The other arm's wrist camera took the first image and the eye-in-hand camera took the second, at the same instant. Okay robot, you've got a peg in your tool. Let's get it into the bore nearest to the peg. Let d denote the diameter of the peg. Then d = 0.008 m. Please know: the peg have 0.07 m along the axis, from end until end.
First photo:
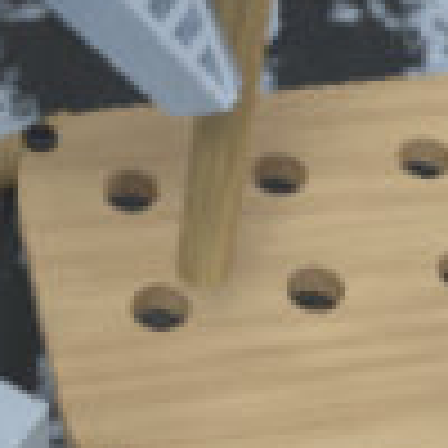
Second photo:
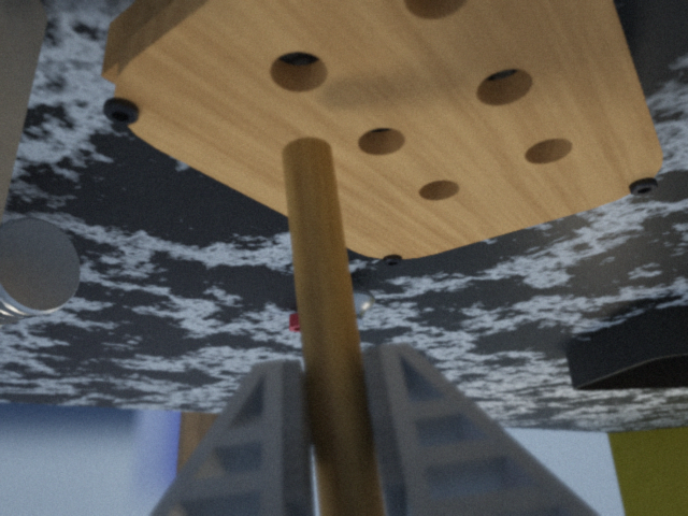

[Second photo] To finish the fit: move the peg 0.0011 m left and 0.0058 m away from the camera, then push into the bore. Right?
No. That move goes the wrong way. Swing the peg's back end 5° left, pivoting on its tip. Shift the peg 0.0011 m left and 0.0058 m toward the camera. Then slide it straight in.

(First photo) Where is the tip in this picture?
(203, 270)

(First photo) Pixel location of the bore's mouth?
(160, 307)

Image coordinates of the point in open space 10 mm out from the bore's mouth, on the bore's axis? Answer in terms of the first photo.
(164, 263)

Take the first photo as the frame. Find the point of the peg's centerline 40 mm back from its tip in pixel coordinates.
(234, 45)

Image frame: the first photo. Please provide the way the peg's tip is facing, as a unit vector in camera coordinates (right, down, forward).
[-0.07, 0.60, 0.79]

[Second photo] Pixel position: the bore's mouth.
(298, 72)

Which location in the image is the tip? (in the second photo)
(306, 152)

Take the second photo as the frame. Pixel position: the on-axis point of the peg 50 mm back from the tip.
(349, 490)

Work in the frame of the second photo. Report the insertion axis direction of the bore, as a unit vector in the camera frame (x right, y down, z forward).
[-0.03, -0.92, 0.38]

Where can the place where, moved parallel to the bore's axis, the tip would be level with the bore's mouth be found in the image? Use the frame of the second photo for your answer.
(306, 97)

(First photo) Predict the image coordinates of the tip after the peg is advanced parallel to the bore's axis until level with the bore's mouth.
(197, 318)
